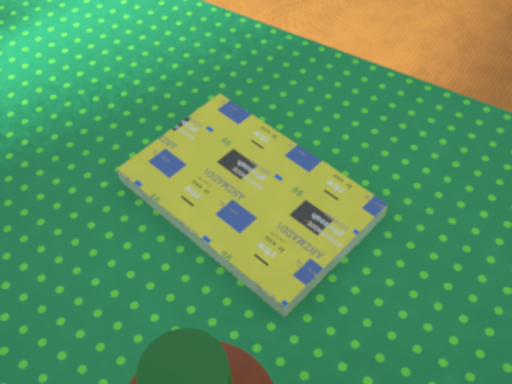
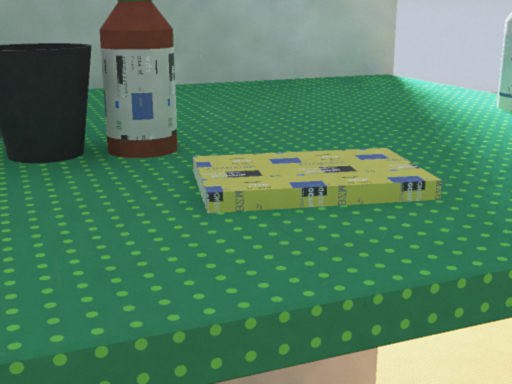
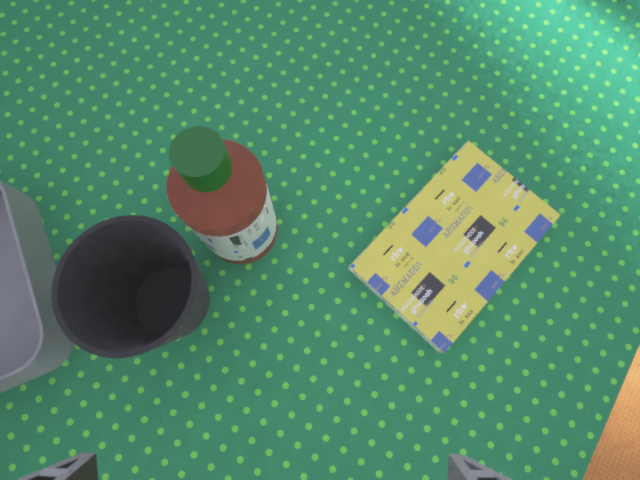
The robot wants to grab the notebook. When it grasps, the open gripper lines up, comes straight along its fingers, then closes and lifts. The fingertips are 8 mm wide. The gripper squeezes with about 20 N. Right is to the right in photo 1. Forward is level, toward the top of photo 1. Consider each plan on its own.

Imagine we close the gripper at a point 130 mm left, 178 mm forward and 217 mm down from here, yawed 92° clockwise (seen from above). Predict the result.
It slips out as the fingers close.

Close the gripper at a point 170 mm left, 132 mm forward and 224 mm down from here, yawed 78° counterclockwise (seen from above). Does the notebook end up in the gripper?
No.

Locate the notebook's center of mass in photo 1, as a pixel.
[248, 191]

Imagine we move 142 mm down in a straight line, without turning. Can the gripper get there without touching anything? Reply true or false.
true
